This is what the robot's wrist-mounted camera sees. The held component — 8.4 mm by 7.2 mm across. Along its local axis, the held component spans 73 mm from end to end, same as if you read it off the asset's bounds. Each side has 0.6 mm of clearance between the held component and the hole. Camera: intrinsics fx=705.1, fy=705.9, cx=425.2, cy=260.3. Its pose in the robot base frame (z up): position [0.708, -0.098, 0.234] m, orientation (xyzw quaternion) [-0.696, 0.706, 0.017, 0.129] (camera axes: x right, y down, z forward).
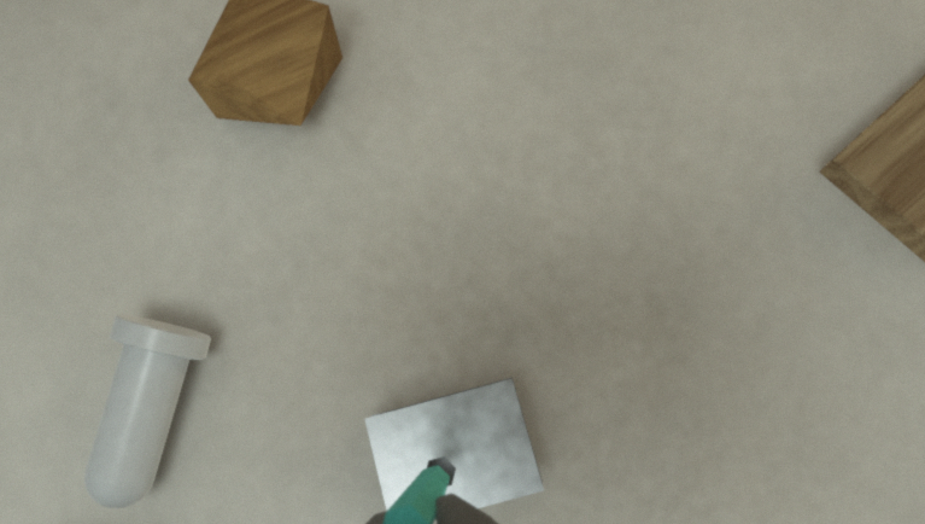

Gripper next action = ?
It's lined up and straight, so guide it straight in.
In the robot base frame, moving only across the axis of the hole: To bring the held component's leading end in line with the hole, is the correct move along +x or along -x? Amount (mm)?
0.0 mm
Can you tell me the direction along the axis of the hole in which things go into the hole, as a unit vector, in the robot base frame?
[-0.03, 0.13, -0.99]
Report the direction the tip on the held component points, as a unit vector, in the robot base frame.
[-0.04, 0.13, -0.99]
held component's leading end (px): (434, 481)
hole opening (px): (440, 472)
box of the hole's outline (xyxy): [424, 456, 455, 489]
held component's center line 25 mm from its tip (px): (427, 493)
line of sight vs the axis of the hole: 6.6 deg
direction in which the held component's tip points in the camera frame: [0.08, 0.20, 0.98]
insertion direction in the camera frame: [0.08, 0.19, 0.98]
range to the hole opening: 21.5 cm
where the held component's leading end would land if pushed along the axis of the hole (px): (439, 472)
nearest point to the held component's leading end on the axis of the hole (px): (435, 481)
